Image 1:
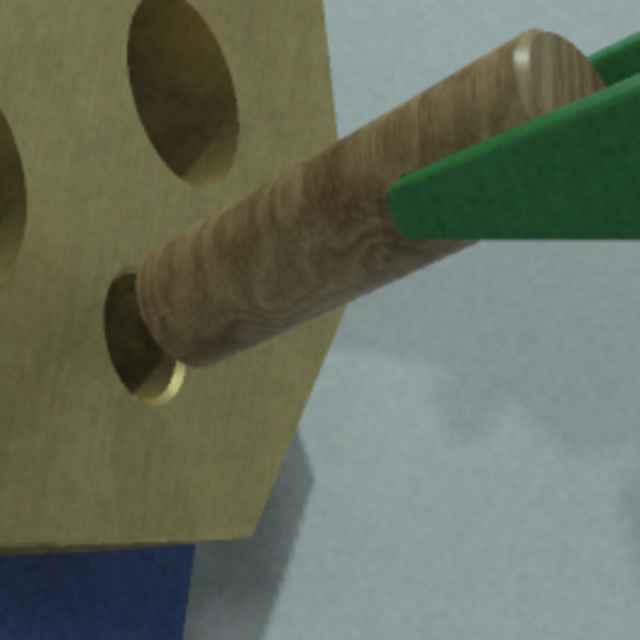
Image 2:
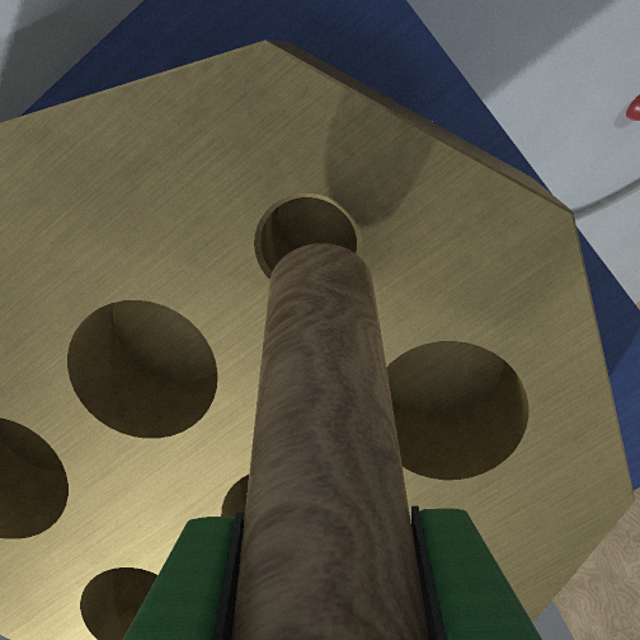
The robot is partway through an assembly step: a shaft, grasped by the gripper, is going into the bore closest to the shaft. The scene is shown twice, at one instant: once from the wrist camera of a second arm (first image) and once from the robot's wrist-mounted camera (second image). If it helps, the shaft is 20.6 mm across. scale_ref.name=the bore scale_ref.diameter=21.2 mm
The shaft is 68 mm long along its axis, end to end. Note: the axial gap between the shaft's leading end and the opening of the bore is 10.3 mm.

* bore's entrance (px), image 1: (146, 335)
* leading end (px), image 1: (180, 308)
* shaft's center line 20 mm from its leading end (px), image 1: (274, 259)
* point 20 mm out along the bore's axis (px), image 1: (253, 312)
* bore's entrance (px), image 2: (307, 245)
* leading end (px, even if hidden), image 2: (321, 283)
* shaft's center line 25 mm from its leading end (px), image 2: (323, 378)
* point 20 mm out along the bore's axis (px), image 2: (295, 282)
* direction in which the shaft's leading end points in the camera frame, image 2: [-0.03, -0.45, 0.89]
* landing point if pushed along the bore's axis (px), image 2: (325, 264)
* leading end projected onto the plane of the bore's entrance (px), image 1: (127, 320)
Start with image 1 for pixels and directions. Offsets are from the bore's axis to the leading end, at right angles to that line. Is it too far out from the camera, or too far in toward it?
Too far in toward the camera, 4.8 mm.
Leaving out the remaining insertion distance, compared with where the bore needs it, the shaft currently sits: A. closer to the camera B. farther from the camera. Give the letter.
A
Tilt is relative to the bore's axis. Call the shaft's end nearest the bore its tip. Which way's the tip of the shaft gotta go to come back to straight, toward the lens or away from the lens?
Toward
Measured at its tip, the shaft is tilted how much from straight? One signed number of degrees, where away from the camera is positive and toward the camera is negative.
+10°
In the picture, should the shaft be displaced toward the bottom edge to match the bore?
Yes
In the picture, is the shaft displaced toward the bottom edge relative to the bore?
No
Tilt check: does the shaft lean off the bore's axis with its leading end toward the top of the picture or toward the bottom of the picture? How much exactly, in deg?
12 degrees down
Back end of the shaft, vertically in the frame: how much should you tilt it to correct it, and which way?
12°, down
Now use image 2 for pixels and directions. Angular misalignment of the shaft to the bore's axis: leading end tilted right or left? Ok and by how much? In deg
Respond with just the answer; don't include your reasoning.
9 degrees left
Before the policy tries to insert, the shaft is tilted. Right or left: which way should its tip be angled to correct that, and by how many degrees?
Right, 9 degrees
